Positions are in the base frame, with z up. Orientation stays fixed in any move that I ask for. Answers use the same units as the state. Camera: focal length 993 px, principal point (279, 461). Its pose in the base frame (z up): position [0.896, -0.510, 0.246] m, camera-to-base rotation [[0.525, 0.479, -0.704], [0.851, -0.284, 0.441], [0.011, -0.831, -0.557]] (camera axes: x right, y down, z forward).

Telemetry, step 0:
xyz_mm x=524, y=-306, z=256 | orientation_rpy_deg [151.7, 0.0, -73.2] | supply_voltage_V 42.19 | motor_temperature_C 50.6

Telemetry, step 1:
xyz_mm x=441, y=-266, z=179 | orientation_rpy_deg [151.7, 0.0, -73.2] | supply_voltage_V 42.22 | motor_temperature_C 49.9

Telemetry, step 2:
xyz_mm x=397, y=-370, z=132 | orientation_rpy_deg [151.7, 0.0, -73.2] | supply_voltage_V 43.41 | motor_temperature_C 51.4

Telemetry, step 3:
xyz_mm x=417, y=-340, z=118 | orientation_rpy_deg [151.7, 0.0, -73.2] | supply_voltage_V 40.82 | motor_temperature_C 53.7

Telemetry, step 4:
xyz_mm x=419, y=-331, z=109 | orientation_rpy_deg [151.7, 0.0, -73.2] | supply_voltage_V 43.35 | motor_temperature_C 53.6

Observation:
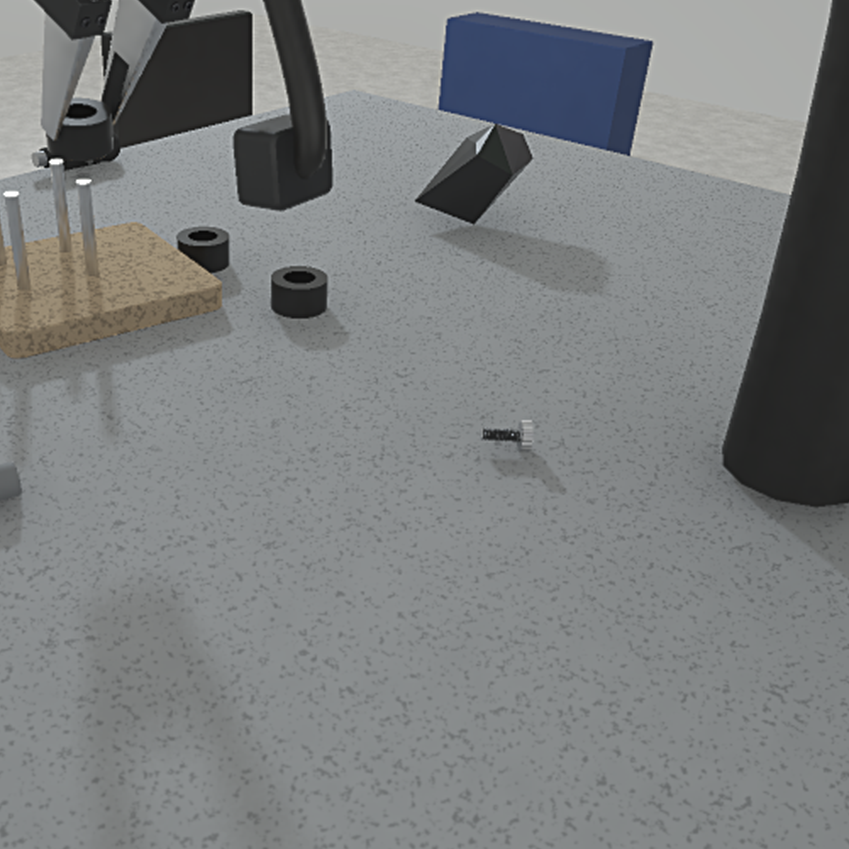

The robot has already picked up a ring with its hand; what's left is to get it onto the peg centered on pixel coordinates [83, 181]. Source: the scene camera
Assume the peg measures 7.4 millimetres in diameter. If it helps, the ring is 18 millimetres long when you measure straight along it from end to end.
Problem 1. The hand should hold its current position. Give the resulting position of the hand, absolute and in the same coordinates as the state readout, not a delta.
x=419, y=-331, z=109
